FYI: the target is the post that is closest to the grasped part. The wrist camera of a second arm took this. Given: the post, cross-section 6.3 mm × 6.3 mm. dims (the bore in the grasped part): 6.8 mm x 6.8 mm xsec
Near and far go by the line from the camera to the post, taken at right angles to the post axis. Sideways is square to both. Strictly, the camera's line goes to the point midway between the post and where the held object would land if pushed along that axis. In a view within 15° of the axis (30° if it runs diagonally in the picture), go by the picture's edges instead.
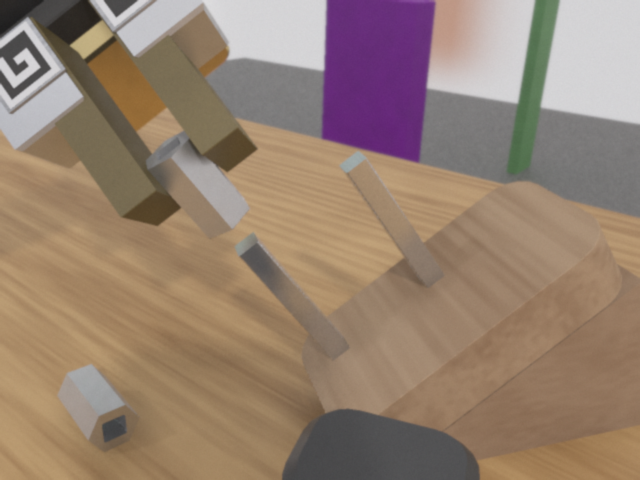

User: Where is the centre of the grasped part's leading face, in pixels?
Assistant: x=227, y=218
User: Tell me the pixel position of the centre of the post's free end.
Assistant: x=246, y=243
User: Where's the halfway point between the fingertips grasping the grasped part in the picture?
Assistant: x=194, y=181
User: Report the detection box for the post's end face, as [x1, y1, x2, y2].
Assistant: [234, 231, 258, 256]
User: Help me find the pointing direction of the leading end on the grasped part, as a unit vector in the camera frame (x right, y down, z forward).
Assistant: [0.52, 0.69, 0.50]
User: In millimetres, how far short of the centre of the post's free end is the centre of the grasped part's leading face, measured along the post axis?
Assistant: 6 mm
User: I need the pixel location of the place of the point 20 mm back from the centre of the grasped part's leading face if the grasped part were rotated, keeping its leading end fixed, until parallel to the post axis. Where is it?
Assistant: x=177, y=161
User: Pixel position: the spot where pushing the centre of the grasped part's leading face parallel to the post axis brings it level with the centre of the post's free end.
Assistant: x=242, y=235
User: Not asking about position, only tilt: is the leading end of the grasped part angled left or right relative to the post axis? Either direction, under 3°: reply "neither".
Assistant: neither
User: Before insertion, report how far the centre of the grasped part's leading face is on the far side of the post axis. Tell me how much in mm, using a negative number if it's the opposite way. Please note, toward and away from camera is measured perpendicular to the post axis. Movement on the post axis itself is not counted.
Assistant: 5
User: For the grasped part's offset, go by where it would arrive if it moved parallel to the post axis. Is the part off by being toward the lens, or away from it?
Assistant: Away from the lens, 5 mm.
